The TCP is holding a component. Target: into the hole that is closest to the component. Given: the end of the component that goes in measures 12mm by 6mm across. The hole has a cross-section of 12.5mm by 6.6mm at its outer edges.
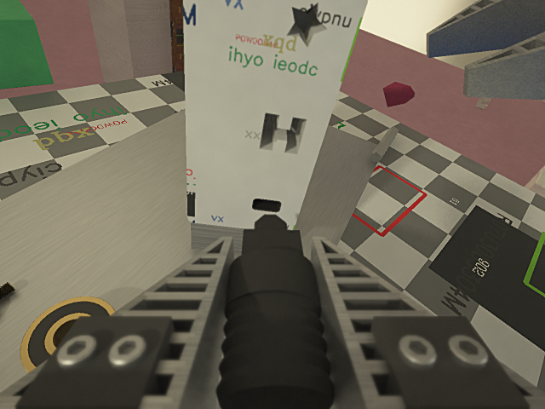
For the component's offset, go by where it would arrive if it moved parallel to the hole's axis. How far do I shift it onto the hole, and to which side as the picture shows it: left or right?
2 mm to the left
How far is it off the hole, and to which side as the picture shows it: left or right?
2 mm to the right
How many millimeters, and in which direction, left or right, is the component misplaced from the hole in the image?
2 mm, right
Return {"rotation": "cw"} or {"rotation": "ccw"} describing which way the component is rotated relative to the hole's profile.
{"rotation": "ccw"}
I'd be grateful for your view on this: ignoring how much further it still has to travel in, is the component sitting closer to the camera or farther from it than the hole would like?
closer
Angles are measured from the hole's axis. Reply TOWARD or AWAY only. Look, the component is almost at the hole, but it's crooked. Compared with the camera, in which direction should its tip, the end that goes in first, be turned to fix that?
TOWARD
